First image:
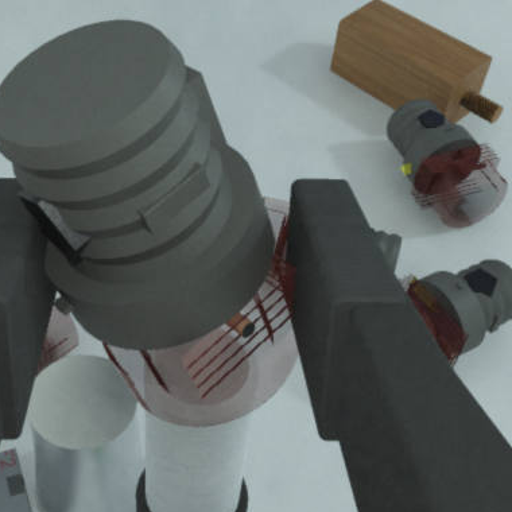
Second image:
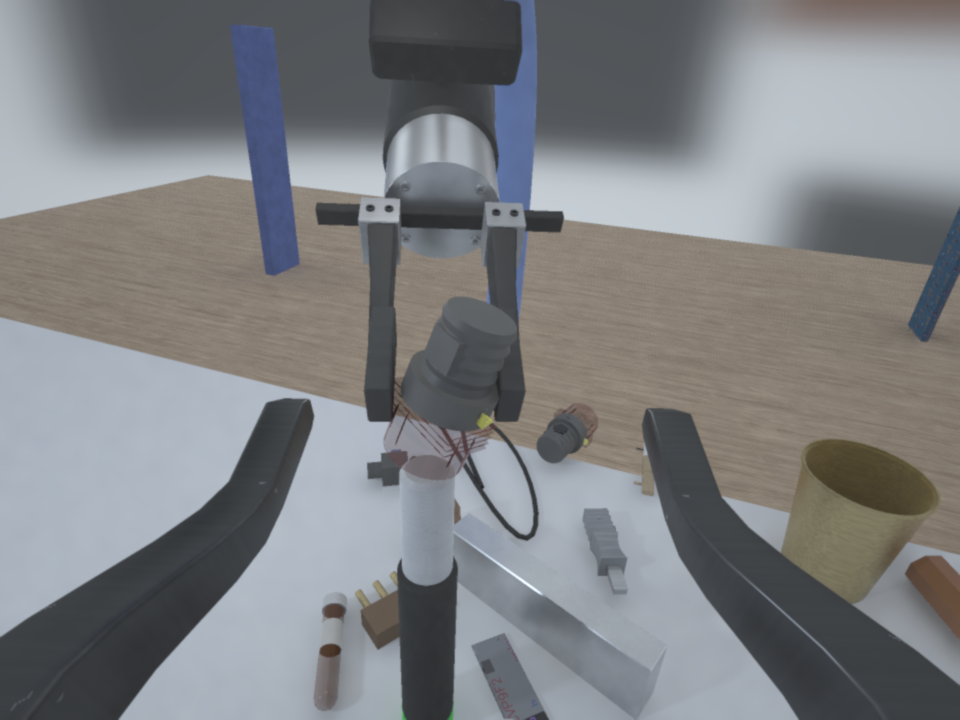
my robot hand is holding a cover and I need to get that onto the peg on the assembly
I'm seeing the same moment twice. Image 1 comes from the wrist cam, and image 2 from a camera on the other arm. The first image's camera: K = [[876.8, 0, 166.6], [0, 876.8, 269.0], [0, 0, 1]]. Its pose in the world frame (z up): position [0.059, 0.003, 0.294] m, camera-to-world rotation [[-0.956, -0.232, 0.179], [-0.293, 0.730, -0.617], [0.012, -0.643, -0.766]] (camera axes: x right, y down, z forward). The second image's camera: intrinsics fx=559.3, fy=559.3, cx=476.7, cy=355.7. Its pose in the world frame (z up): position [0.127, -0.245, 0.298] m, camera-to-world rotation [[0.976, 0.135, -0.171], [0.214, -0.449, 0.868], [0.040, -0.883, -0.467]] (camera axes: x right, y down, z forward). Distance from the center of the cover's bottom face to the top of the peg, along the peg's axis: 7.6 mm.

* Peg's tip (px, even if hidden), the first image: [202, 364]
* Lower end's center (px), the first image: [211, 347]
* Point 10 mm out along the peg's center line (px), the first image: [204, 332]
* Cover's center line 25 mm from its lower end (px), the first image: [165, 255]
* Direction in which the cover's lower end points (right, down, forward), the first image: [0.32, 0.63, 0.71]
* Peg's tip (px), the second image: [427, 469]
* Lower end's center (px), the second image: [423, 450]
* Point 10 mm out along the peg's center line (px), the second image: [427, 447]
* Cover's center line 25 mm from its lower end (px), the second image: [446, 397]
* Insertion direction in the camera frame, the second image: [-0.04, 0.88, 0.47]
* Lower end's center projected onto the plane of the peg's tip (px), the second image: [423, 466]
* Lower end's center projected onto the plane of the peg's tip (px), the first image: [209, 372]
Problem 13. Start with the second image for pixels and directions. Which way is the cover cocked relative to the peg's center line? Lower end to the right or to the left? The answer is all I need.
Left
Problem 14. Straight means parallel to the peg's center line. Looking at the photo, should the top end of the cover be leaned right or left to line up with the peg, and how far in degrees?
Left, 19°
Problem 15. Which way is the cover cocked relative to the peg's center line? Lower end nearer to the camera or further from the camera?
Further
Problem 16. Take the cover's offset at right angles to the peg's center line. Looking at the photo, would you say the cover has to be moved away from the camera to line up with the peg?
No
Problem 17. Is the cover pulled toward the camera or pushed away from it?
pushed
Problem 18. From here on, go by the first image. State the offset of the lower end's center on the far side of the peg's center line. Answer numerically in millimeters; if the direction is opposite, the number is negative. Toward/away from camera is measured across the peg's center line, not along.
-1.5
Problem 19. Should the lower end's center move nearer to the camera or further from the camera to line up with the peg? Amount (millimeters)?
1.5 mm further
